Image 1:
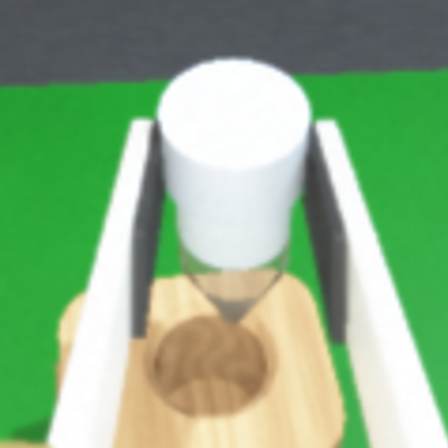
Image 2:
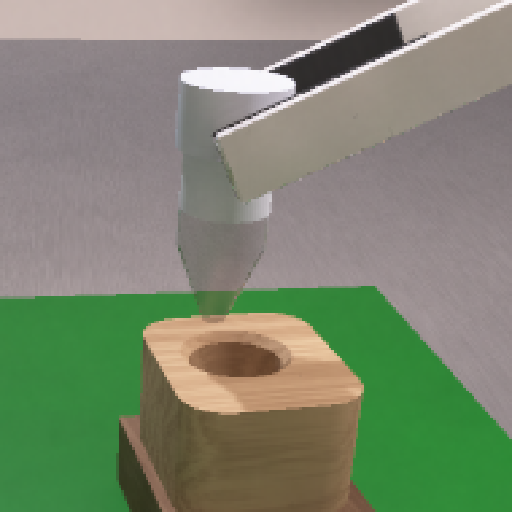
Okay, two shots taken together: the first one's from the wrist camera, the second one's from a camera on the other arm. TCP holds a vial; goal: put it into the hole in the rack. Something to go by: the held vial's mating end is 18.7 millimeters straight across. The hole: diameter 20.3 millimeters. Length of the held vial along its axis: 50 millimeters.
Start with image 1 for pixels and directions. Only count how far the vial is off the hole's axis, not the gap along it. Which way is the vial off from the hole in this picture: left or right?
right
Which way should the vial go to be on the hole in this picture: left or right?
left
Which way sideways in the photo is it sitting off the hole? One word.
right
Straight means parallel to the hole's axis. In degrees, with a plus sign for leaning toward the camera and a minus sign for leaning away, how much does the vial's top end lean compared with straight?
+2°
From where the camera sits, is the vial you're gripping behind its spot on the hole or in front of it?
Behind
